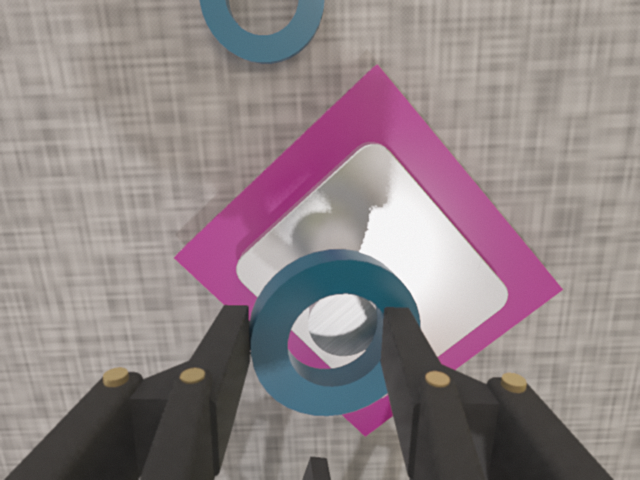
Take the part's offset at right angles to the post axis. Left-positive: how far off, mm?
3.9 mm
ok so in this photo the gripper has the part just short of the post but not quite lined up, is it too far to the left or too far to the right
too far to the left
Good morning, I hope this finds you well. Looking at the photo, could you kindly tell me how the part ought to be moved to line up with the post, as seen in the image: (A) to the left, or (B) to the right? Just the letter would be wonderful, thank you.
B
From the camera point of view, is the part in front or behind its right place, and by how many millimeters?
In front, 5.1 mm
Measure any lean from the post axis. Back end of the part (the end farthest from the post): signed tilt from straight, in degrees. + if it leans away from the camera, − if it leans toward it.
2°
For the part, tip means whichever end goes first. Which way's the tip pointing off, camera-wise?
Toward the camera.
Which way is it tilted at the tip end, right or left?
left
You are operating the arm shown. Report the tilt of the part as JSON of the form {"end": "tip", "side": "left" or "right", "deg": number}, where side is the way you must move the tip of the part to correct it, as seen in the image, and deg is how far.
{"end": "tip", "side": "right", "deg": 12}
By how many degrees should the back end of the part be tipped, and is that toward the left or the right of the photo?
12°, toward the left.
